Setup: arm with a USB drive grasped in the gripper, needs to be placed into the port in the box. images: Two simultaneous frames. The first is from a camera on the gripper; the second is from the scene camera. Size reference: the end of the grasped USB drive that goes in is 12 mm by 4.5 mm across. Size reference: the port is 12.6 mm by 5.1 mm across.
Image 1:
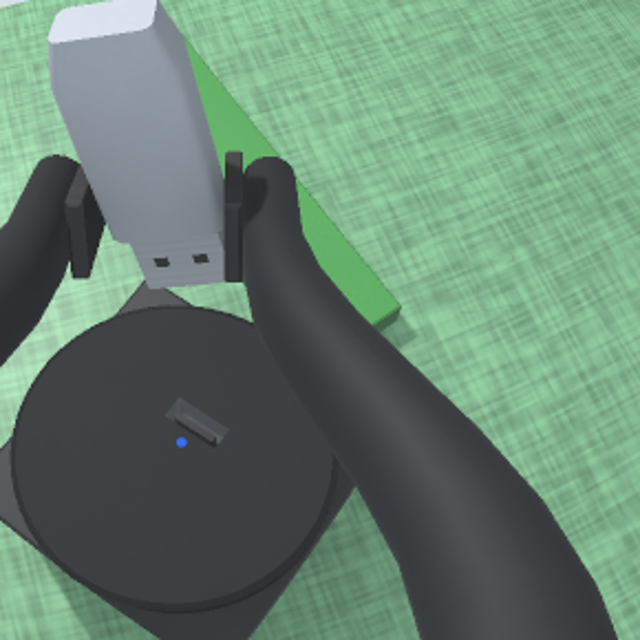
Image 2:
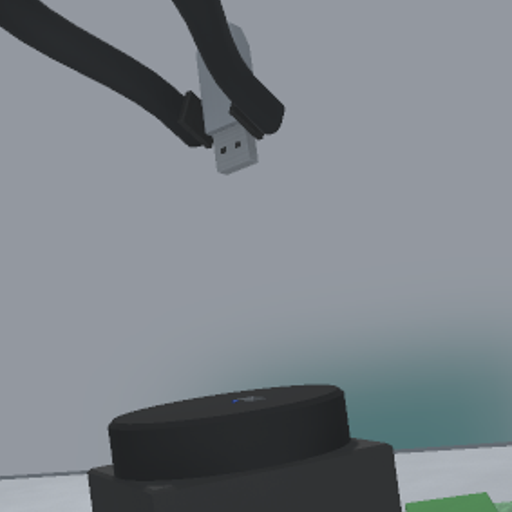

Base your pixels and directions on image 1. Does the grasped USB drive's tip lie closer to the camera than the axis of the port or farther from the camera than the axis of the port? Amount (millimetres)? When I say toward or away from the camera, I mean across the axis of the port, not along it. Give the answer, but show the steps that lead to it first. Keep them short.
Image 1: tip at [192, 274], port at [196, 422]
Image 2: tip at [237, 167], port at [252, 398]
Let g be the gap along the axis, d the offset away from image 1's camera, and s the offset to the right in image 1
s ≈ 3.9 mm
In image 1 it looks 20.5 mm out along the axis: 0.26 g + 0.96 d - 0.04 s = 20.5
In image 2 it looks 66.1 mm out along the axis: 1.0 g + 0.08 d - 0.04 s = 66.1
Solving: g = 66.0 mm, d = 3.7 mm
So: 3.7 mm farther
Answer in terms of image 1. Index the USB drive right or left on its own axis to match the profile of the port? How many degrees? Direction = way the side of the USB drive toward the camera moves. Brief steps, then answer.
Across its tip, its midline runs from [150, 278] to [234, 270]
Matched to the port, that would run from [159, 259] to [226, 289]
So it's rolled about 34° right
So: 34 degrees left
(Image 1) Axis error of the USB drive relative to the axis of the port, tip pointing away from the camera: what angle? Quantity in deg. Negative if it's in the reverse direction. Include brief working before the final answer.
If it were straight, the USB drive would be seen about 25° from end-on
It's seen about 42° from end-on
Its top leans 42 - 25 = 17° farther from the camera, so its tip points closer to the camera
So: -17
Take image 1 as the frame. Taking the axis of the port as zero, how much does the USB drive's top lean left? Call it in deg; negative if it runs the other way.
7
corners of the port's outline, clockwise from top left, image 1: [179, 397], [229, 429], [215, 448], [164, 415]
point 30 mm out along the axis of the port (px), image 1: [186, 379]
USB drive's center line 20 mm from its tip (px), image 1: [155, 172]
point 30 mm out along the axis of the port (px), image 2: [238, 294]
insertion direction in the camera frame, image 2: [0.14, 0.99, 0.00]
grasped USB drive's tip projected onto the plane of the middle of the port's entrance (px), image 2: [269, 395]
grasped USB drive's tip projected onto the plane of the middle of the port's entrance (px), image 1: [212, 404]
